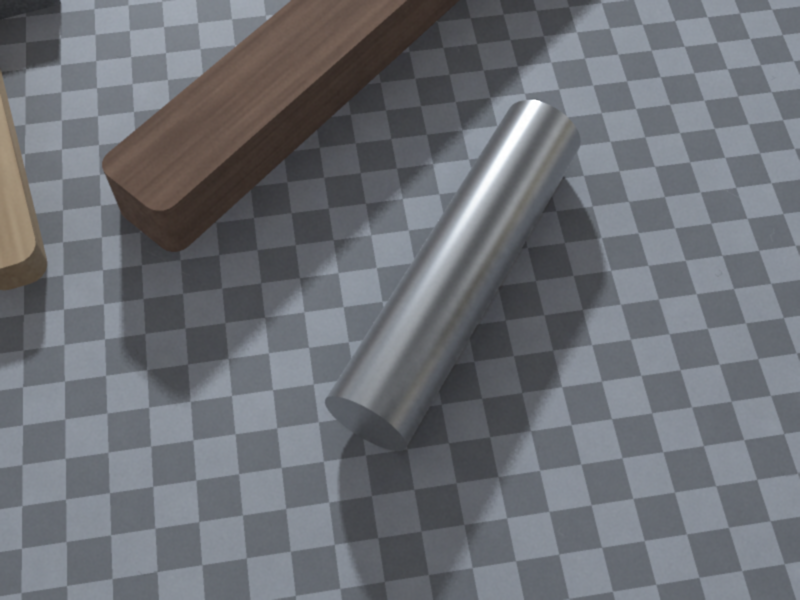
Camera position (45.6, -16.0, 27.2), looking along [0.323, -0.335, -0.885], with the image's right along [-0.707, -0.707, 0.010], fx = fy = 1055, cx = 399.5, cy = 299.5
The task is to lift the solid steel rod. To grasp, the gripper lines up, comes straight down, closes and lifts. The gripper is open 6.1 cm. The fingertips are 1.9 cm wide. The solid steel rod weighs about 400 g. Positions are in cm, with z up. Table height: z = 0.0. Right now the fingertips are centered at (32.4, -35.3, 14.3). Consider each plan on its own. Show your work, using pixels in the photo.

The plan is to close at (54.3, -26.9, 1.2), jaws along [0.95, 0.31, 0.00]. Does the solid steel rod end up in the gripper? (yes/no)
Open fingertips: (348, 252) and (545, 341)
Their height above the table: 1.2 cm
Way in: clear.
The fingers overlap it by 1.3 cm from their tips.
Width at the pads: 2.4 cm
Once gripped, the pads press on it head-on.
Weight: about 400 g
Center of mass: (460, 266), 1.0 cm horizontally from the middle of where it's gripped
The pads can hold that.
Answer: yes

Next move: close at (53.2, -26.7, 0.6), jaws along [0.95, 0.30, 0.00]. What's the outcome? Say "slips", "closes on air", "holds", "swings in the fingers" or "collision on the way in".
Open fingertips: (372, 290) and (568, 381)
Their height above the table: 0.6 cm
Way in: clear.
The fingers overlap it by 1.9 cm from their tips.
Width at the pads: 2.5 cm
Once gripped, the pads press on it head-on.
Weight: about 400 g
Center of mass: (460, 266), 1.6 cm horizontally from the middle of where it's gripped
The pads can hold that.
Answer: holds

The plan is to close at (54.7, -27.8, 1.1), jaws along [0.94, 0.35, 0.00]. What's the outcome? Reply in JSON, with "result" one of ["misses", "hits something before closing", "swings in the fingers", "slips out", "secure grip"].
Open fingertips: (361, 228) and (559, 307)
Their height above the table: 1.1 cm
Way in: clear.
The fingers overlap it by 1.3 cm from their tips.
Width at the pads: 2.5 cm
Once gripped, the pads press on it head-on.
Weight: about 400 g
Center of mass: (460, 266), 0.0 cm horizontally from the middle of where it's gripped
The pads can hold that.
Answer: {"result": "secure grip"}

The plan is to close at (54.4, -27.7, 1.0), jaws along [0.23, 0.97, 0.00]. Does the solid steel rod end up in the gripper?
Open fingertips: (369, 326) and (549, 229)
Their height above the table: 1.0 cm
Way in: a finger hits the solid steel rod at (384, 333).
Answer: No

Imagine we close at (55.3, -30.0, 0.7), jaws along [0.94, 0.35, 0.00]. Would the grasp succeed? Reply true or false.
Open fingertips: (398, 180) and (589, 254)
Their height above the table: 0.7 cm
Way in: clear.
The fingers overlap it by 1.8 cm from their tips.
Width at the pads: 2.5 cm
Once gripped, the pads press on it head-on.
Weight: about 400 g
Center of mass: (460, 266), 2.2 cm horizontally from the middle of where it's gripped
The pads can hold that.
Answer: true
